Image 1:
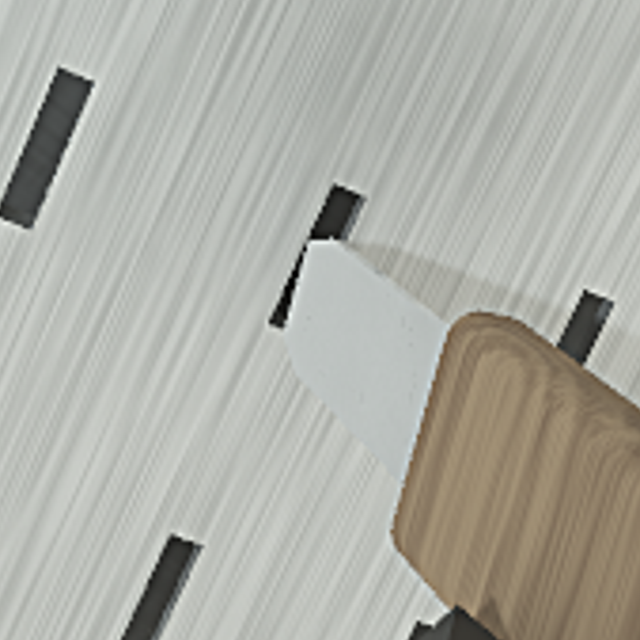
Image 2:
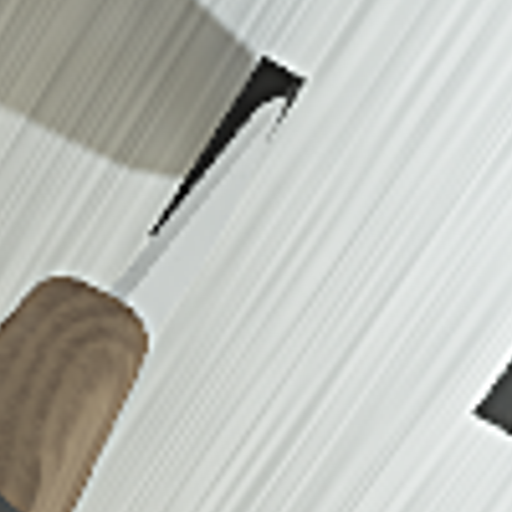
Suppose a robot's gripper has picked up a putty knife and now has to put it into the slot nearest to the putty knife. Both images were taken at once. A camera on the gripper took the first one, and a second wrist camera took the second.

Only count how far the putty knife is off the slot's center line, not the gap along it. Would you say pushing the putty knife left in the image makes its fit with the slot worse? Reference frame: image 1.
Yes

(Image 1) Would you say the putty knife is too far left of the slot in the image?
Yes

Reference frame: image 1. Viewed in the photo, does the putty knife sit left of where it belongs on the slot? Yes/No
Yes

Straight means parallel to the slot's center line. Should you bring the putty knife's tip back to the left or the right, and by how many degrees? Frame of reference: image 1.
The right, 16°

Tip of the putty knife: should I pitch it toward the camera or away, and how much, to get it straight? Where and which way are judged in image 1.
Toward, 3°

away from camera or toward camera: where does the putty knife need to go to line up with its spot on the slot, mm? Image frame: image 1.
toward camera, 2 mm

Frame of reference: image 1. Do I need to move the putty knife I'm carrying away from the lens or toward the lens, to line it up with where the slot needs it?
I need to move it toward the lens.

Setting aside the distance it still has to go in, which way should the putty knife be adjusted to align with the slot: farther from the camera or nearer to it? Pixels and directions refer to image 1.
Nearer

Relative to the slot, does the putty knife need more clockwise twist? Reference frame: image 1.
Yes.

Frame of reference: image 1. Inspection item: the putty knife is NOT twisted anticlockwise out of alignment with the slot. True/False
False

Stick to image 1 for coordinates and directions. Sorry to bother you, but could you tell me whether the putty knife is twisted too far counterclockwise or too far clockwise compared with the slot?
Counterclockwise
